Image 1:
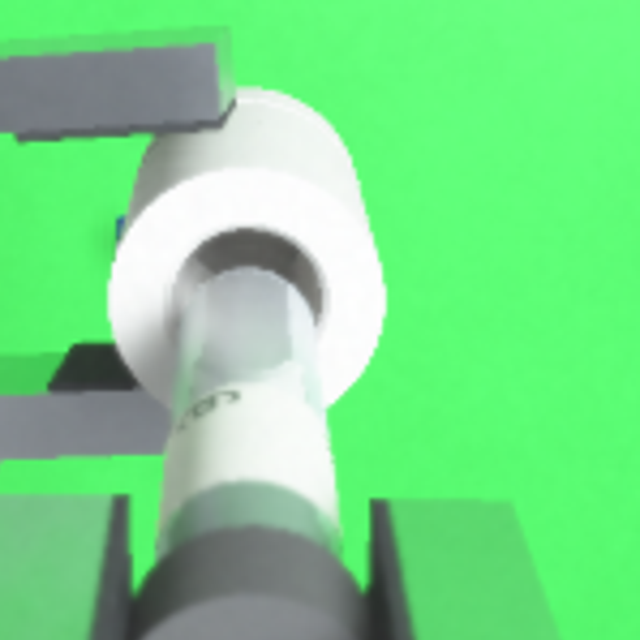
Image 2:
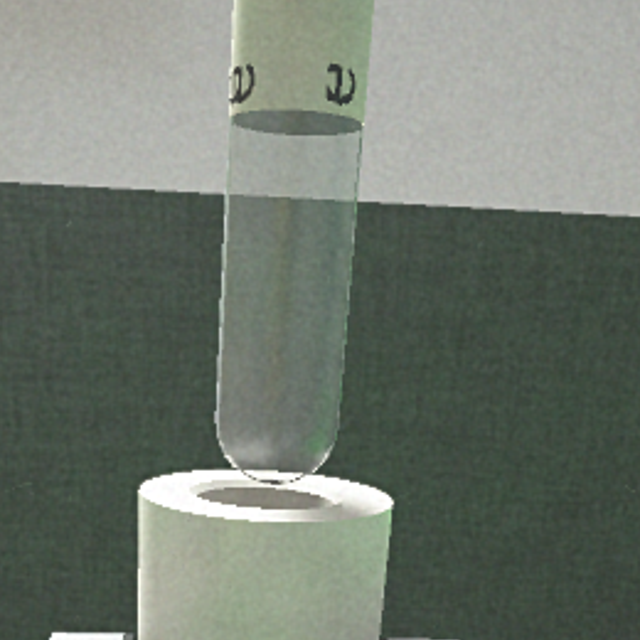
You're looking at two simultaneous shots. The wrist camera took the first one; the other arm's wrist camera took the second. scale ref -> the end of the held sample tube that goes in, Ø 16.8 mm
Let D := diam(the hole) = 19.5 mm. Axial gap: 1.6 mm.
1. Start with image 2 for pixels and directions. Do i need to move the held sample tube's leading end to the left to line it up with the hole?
yes
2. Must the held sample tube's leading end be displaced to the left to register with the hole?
yes
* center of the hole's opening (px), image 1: [246, 304]
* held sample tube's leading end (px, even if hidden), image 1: [246, 315]
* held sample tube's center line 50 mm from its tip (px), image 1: [248, 480]
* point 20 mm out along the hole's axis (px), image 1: [247, 358]
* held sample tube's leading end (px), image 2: [273, 482]
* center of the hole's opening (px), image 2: [265, 492]
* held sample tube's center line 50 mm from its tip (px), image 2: [298, 79]
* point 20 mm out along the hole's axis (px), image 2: [274, 344]
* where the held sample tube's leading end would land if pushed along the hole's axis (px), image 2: [272, 493]
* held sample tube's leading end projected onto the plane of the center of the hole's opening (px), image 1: [246, 311]
